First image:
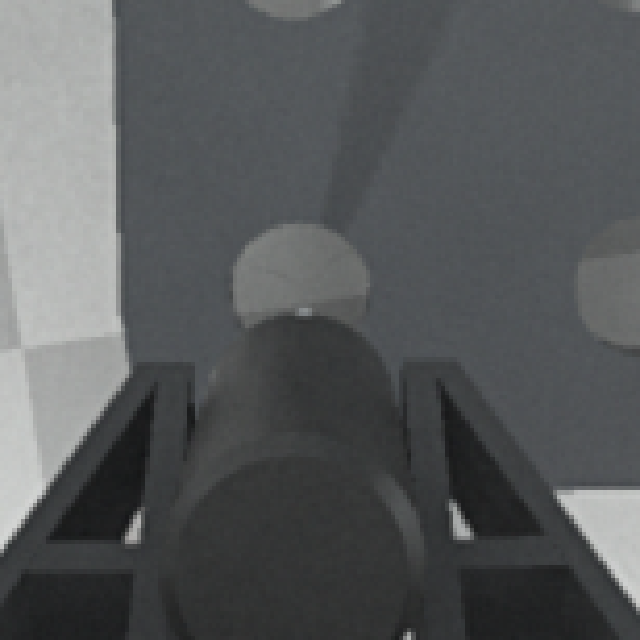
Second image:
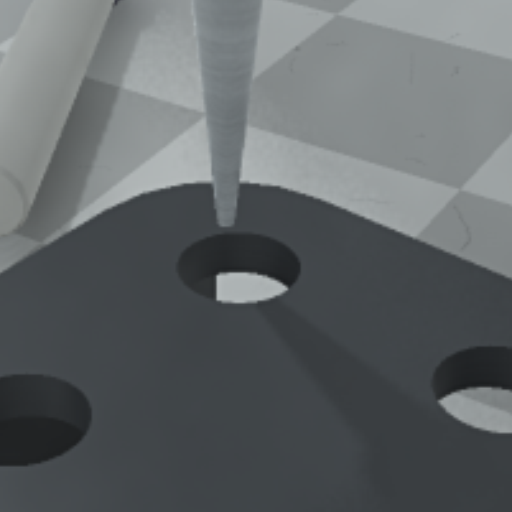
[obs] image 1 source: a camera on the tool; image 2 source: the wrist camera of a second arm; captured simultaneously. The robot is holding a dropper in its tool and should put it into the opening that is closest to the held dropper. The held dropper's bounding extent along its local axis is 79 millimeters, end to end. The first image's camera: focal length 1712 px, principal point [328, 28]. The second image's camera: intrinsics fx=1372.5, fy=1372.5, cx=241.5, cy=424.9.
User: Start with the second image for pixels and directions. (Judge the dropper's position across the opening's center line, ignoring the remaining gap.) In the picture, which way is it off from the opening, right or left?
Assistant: left
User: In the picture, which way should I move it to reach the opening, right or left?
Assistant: right
